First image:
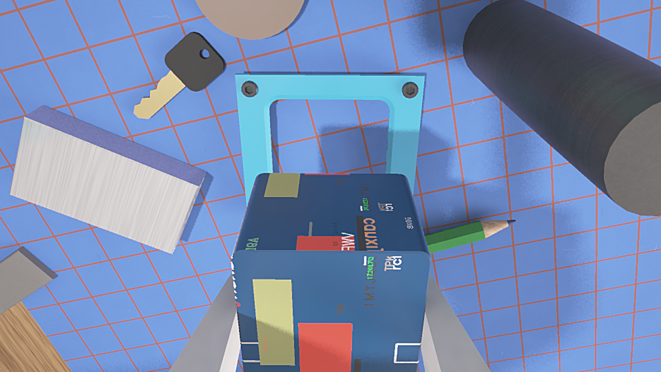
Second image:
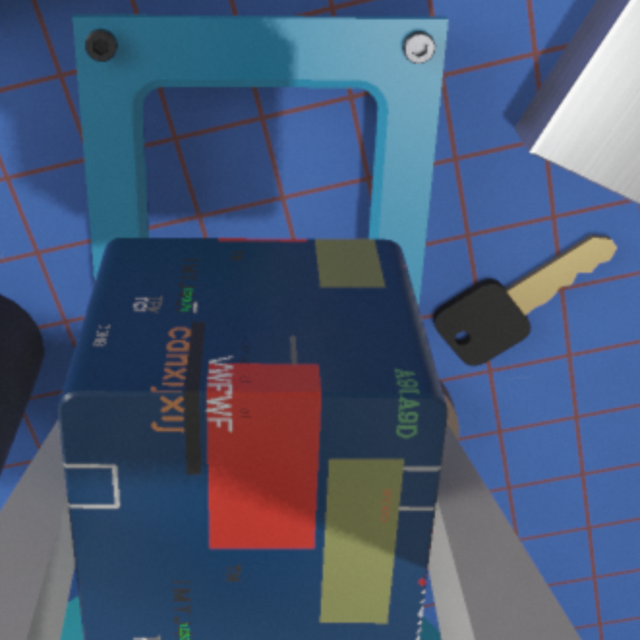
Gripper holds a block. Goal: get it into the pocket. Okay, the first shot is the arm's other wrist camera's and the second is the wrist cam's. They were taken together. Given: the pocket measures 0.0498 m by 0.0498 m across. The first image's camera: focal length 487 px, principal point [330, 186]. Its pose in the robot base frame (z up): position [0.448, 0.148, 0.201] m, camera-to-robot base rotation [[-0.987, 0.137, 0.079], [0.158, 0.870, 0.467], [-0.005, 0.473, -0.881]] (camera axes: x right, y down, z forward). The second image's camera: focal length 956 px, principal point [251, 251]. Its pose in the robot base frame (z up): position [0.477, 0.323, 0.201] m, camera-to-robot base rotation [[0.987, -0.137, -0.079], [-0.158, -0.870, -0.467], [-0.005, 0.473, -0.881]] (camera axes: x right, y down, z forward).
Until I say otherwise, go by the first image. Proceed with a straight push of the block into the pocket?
Yes. It's lined up and straight, so guide it straight in.
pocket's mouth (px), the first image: [329, 156]
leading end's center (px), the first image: [331, 237]
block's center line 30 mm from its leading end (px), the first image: [330, 301]
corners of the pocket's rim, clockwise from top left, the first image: [268, 99], [390, 100], [383, 206], [274, 205]
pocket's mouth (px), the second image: [259, 197]
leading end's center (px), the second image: [252, 361]
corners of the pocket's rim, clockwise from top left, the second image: [140, 87], [380, 89], [365, 295], [151, 294]
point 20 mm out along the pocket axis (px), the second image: [259, 239]
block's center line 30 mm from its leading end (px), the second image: [252, 489]
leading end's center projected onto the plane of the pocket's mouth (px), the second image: [253, 199]
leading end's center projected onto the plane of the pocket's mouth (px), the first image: [331, 155]
